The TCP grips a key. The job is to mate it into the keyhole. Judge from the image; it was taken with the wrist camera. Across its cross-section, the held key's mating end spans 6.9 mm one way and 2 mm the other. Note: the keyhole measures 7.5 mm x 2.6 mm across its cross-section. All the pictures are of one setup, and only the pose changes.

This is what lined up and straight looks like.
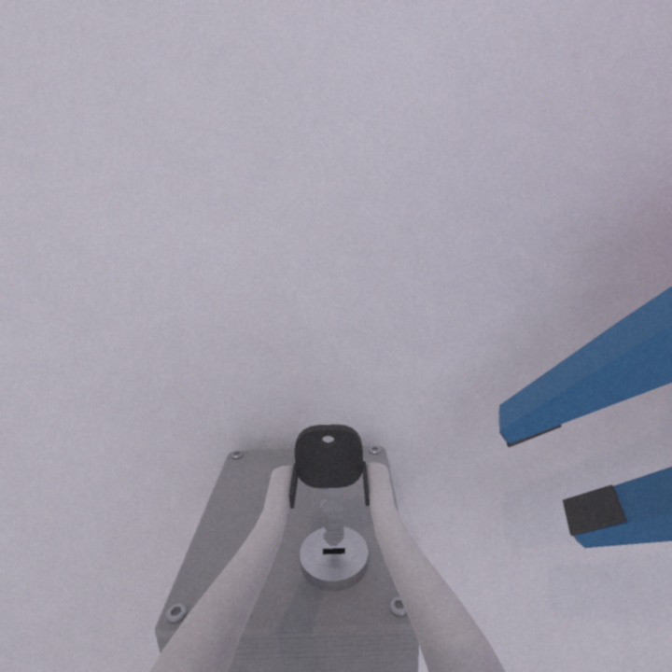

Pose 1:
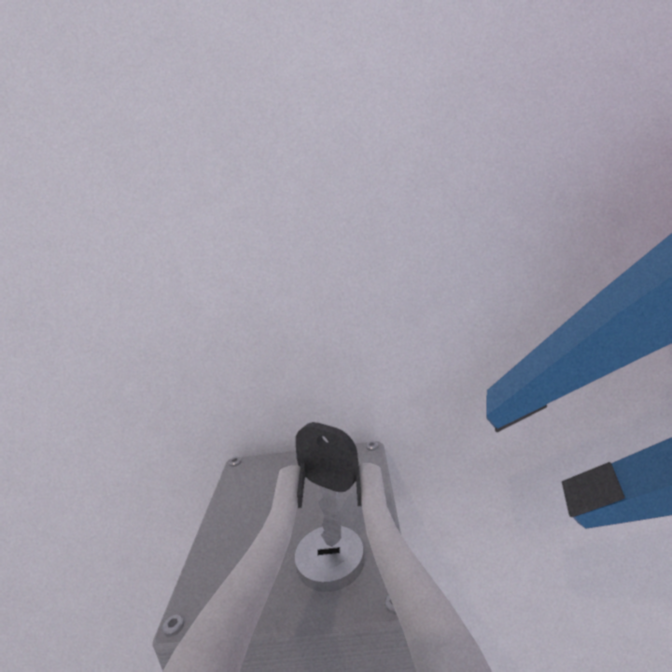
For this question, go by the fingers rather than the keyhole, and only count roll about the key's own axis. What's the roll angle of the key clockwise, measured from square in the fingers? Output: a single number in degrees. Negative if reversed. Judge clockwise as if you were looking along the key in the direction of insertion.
31.0
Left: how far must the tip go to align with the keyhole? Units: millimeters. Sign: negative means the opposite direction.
1.1
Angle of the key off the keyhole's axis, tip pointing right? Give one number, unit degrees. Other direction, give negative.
-5.4
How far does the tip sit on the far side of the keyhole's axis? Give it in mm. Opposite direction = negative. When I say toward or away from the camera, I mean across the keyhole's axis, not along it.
0.8
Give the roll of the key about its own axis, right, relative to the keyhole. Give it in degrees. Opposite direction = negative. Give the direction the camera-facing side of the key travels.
-31.0
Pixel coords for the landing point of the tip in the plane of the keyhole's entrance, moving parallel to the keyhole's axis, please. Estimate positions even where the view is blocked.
[331, 548]

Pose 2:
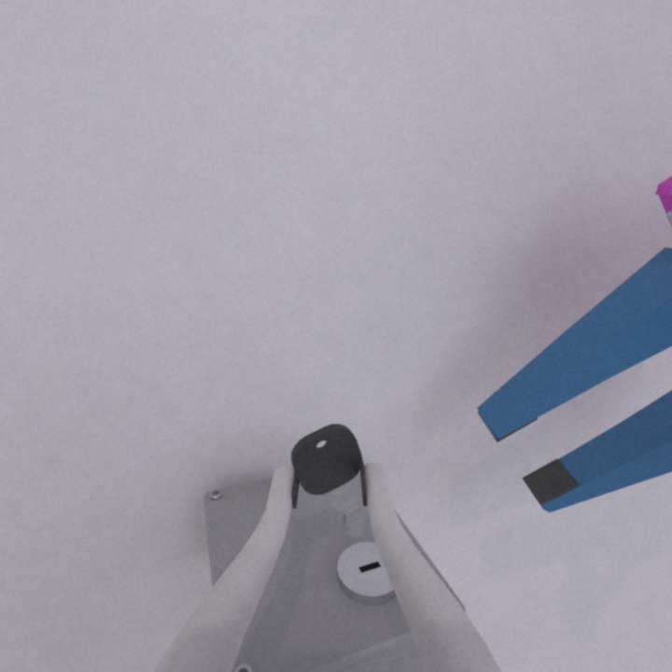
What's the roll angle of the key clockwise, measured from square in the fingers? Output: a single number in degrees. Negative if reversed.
-20.6
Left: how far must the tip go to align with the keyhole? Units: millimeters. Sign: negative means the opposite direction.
-4.6
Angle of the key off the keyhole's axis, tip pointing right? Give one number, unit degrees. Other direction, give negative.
16.1
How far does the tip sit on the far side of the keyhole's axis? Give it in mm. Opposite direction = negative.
-1.1
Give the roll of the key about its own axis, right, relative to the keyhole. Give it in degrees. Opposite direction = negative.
-0.6
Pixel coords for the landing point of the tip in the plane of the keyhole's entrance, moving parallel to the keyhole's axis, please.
[356, 568]

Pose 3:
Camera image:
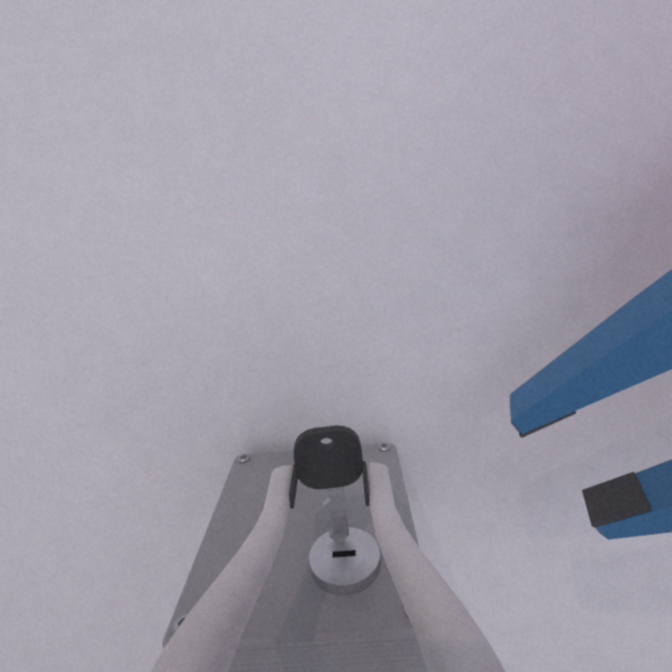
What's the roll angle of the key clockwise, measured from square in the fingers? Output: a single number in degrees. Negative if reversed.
-2.8
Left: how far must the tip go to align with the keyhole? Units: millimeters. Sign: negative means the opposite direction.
-1.0
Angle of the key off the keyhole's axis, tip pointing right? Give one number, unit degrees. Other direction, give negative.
0.5
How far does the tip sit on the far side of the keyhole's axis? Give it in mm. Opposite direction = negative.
5.6
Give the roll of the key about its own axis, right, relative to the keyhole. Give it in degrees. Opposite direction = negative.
3.0
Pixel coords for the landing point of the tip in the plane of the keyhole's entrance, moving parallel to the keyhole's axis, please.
[339, 540]

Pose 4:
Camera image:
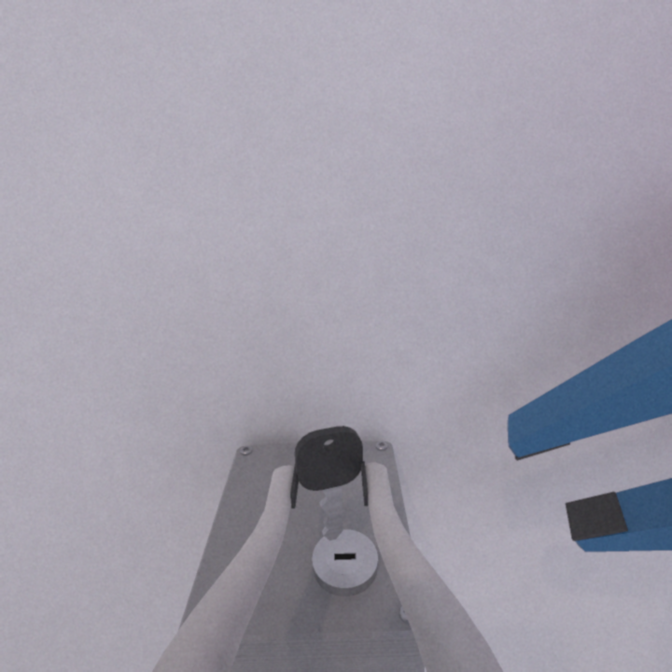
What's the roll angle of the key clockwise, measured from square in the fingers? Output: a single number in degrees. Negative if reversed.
-15.4
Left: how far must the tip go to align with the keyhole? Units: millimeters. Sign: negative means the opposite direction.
-4.0
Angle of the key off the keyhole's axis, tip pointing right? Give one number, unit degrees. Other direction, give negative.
-1.1
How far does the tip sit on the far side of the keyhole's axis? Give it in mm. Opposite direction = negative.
-0.1
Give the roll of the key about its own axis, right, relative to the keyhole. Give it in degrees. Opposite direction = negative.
15.4
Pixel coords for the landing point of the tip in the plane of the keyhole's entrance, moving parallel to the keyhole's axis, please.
[333, 557]

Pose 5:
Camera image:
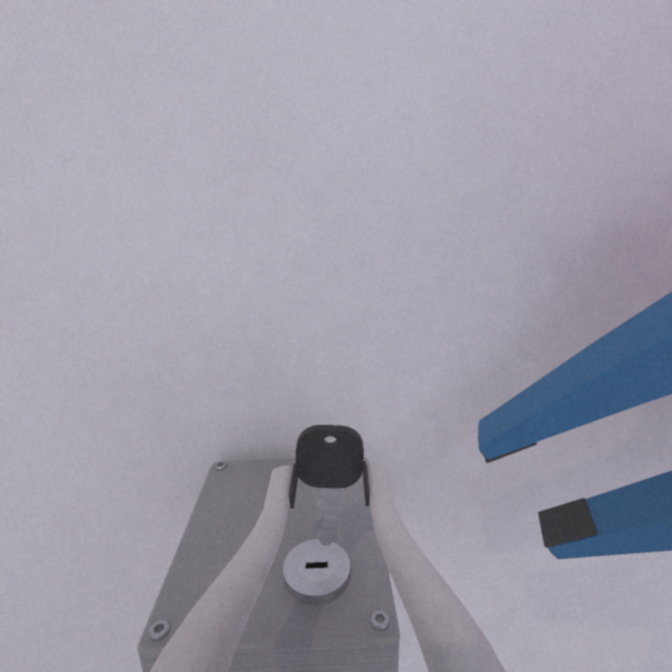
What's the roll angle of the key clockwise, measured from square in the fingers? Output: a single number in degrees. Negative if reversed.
0.0
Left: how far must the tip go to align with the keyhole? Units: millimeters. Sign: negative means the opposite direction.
3.3
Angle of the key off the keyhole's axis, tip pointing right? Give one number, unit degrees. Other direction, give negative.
-3.2
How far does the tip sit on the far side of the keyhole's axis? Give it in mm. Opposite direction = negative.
-0.4
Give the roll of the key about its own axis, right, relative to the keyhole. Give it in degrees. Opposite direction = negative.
-1.9
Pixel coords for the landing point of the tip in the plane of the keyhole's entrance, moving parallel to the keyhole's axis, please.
[326, 565]

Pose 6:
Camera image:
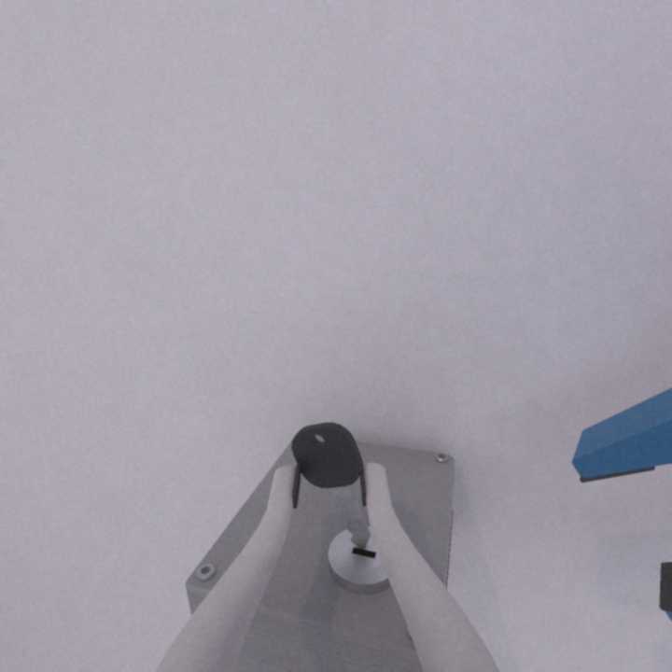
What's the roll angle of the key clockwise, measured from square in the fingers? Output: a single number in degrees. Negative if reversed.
20.5
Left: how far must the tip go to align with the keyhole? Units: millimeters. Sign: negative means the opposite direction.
-0.2
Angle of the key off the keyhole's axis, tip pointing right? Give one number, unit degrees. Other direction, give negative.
18.3
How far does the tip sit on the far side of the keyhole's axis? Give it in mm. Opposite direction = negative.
2.4
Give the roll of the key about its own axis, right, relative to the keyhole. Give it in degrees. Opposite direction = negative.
-1.4
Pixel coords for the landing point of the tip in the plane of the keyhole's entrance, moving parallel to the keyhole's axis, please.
[363, 546]

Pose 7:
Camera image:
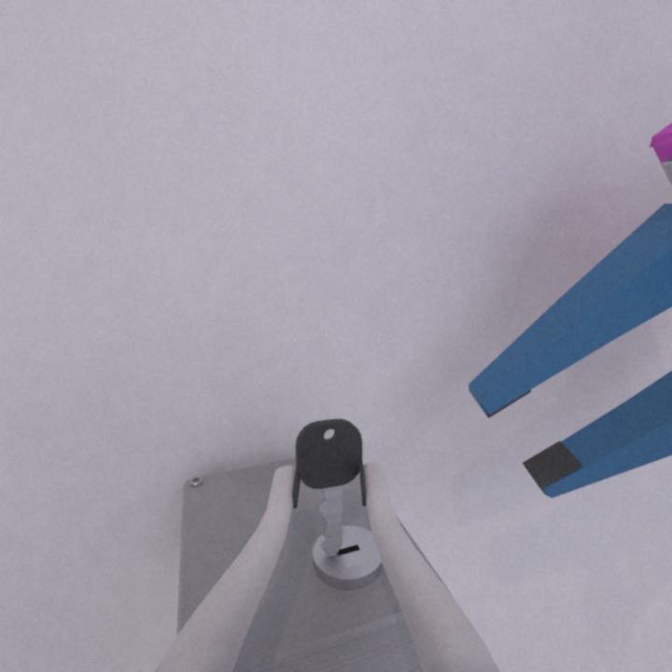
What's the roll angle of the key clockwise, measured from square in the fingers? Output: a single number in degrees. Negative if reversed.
-17.8
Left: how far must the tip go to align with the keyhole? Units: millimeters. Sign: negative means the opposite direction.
-5.4
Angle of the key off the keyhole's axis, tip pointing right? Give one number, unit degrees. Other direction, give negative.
-1.2
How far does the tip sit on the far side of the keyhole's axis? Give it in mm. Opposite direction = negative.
-1.7
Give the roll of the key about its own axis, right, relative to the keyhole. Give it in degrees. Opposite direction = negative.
-0.6
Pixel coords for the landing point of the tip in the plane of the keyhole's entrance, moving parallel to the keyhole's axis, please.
[330, 555]
